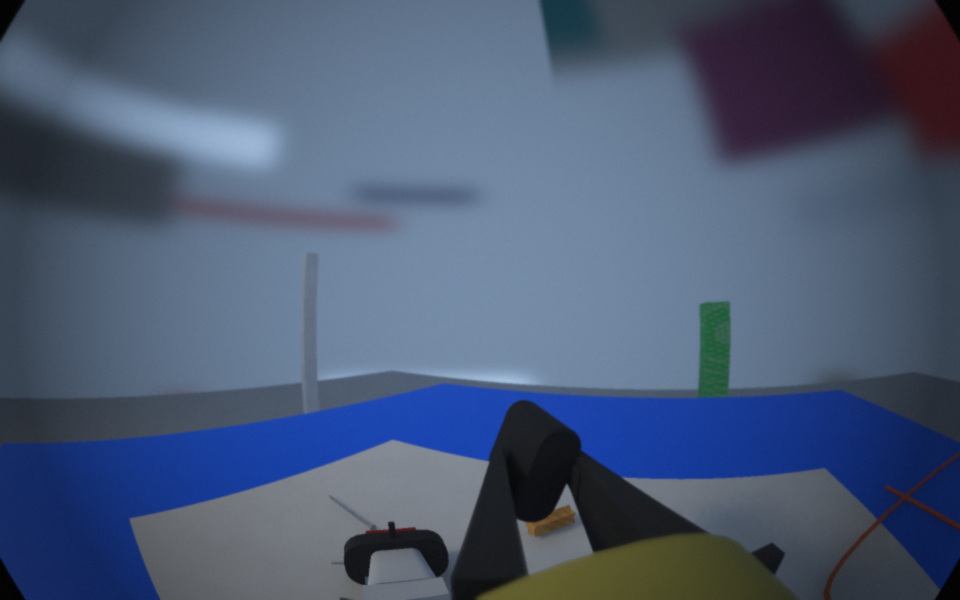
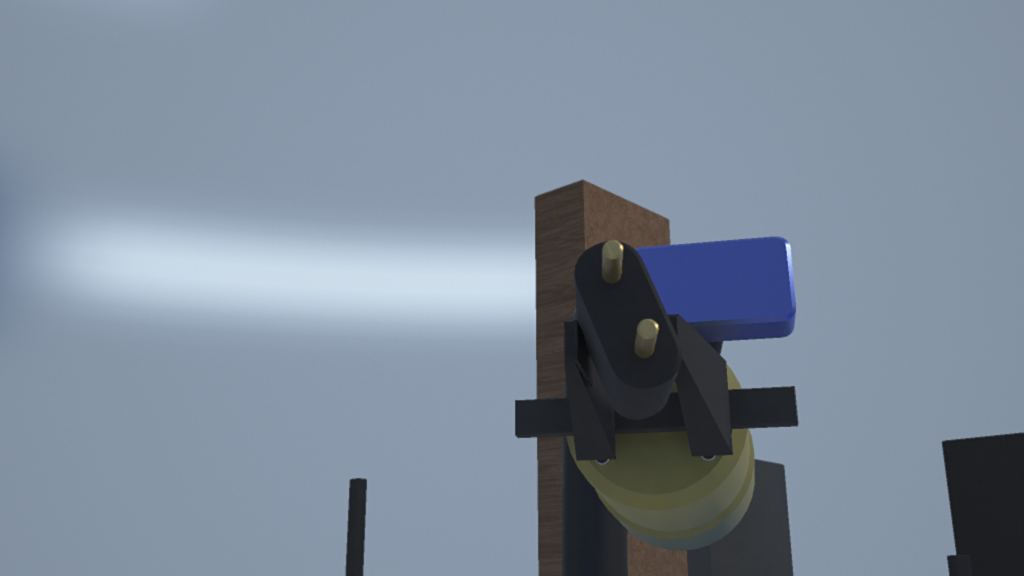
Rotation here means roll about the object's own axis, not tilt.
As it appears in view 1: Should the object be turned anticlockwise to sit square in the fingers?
Yes

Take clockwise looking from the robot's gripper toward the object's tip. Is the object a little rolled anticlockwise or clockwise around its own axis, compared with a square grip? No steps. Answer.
Clockwise

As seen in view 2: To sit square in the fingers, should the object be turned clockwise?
Yes
